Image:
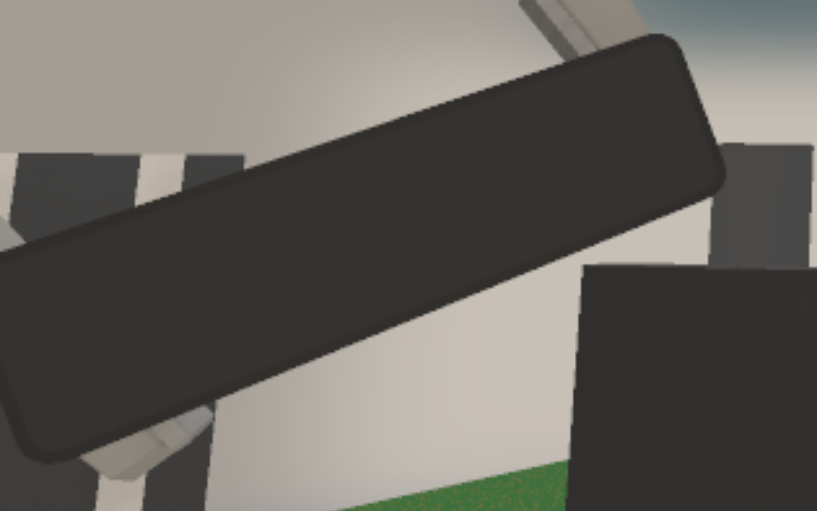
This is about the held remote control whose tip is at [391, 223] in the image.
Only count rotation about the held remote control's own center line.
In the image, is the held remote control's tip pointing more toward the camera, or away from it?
Toward
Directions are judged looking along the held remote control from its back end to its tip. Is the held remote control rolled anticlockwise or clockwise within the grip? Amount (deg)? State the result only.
Anticlockwise, 17°
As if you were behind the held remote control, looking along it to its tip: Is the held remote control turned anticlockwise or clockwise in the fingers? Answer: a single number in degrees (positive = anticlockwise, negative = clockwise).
+17
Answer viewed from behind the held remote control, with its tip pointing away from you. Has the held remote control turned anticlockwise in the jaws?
Yes
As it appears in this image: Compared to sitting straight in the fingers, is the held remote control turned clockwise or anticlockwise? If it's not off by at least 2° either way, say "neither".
Clockwise
